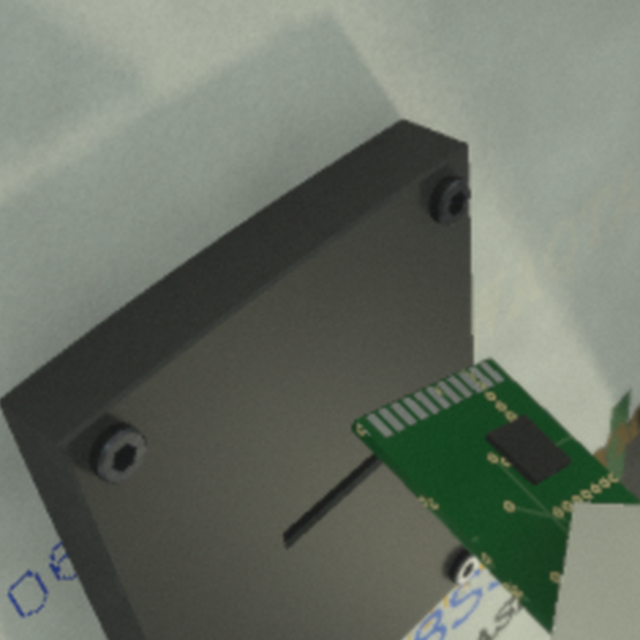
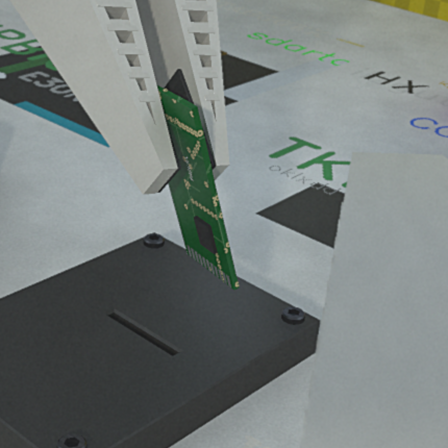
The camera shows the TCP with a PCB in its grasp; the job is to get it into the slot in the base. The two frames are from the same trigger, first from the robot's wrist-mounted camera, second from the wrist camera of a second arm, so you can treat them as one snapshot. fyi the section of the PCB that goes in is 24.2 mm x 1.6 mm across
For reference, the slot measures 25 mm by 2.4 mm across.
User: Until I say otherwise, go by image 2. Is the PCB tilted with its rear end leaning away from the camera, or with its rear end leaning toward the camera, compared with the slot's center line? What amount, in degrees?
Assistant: toward, 5 deg
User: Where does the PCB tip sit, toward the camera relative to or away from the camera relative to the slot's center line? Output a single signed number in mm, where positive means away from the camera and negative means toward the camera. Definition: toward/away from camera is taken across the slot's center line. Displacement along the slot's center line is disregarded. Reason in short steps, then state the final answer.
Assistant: Image 2: tip at [212, 270], slot at [142, 331]
Image 1: tip at [423, 390], slot at [349, 483]
Let g be the gap along the axis, d the offset away from image 2's camera, and s the offset to the right in image 2
s ≈ 17.9 mm
In image 2 it looks 16.7 mm out along the axis: 0.82 g + 0.57 d - 0.03 s = 16.7
In image 1 it looks 1.6 mm out along the axis: 0.87 g - 0.49 d - 0.11 s = 1.6
Solving: g = 11.7 mm, d = 13.4 mm
Answer: 13.4
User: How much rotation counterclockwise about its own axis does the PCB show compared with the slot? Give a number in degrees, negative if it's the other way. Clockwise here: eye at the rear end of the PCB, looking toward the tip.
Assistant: -15
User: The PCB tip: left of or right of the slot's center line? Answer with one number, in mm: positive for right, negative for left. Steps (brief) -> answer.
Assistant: Tip at [212, 270], slot at [142, 331]
Gap along the axis ≈ 11.7 mm
Pushed straight in, it lands at [209, 306]
Its miss has a component of 66.4 px right
Scale that way ≈ 3.71 px/mm
Offset = 66.4 / 3.71 = 17.9 mm
Answer: 17.9
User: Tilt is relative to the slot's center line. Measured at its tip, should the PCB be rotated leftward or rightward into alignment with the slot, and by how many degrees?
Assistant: Leftward, 15°
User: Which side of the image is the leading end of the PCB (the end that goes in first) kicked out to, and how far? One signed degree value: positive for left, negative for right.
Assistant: -15°
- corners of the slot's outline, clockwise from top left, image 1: [286, 533], [407, 426], [408, 437], [288, 544]
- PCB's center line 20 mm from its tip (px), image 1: [536, 502]
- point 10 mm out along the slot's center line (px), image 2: [142, 299]
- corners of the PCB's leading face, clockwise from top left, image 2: [187, 254], [191, 251], [239, 288], [234, 291]
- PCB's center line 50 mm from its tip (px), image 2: [169, 99]
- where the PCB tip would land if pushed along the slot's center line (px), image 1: [352, 352]
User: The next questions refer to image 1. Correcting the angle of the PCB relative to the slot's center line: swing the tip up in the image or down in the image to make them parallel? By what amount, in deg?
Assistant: down, 14 deg
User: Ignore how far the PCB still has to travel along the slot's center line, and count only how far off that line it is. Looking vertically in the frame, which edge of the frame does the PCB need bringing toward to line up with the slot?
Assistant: The bottom edge
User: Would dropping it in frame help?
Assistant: Yes
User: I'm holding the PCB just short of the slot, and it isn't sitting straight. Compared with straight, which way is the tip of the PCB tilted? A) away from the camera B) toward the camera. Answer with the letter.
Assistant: B
